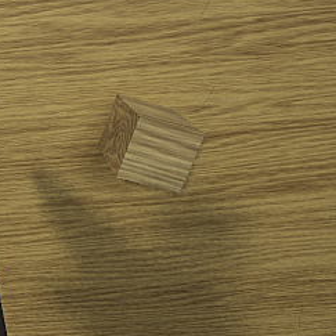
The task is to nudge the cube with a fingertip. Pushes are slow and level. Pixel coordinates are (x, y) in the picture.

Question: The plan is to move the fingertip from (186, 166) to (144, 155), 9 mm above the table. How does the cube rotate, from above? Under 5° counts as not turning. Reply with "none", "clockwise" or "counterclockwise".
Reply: clockwise
